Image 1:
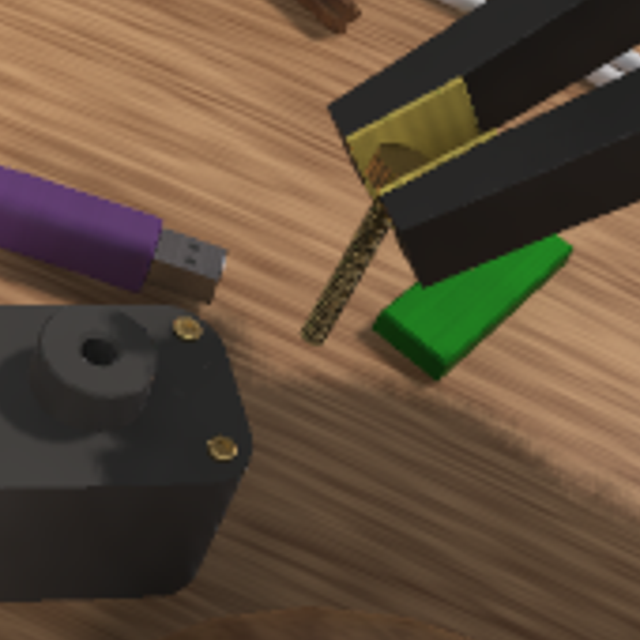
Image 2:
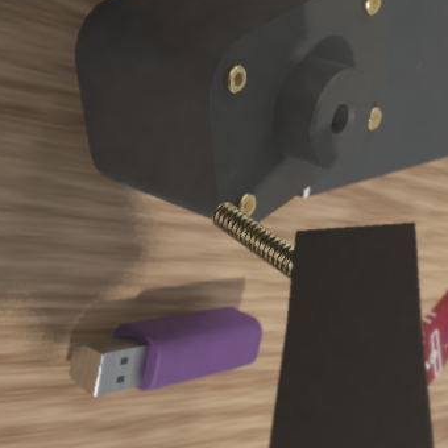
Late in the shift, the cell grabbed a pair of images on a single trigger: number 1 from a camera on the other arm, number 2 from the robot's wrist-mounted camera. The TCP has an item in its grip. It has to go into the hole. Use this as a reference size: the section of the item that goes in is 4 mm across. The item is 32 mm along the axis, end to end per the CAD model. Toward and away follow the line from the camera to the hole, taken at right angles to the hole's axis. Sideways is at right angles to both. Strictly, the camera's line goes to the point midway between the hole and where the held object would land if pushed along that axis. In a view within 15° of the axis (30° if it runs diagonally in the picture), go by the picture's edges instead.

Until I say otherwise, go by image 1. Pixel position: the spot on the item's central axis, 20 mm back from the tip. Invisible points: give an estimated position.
(371, 232)
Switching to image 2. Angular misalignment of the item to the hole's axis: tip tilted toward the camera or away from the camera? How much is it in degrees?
Away, 4.3 deg
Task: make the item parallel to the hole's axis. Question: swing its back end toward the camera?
No
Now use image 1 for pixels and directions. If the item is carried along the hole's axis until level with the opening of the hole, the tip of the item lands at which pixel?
(308, 344)
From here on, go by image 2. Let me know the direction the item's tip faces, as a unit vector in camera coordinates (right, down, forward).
[-0.69, -0.46, 0.56]
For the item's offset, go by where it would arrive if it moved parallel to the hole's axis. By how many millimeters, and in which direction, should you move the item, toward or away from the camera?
25 mm away from the camera
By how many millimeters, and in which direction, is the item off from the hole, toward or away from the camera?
25 mm toward the camera
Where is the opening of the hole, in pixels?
(343, 120)
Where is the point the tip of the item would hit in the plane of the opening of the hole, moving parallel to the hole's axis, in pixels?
(213, 210)
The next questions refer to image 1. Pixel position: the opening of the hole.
(99, 348)
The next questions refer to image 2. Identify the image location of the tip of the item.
(221, 213)
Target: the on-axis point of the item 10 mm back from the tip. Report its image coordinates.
(268, 246)
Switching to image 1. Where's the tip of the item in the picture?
(311, 338)
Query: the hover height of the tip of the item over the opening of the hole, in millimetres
1 mm
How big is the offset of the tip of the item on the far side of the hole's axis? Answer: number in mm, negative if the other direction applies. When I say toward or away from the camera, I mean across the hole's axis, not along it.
16
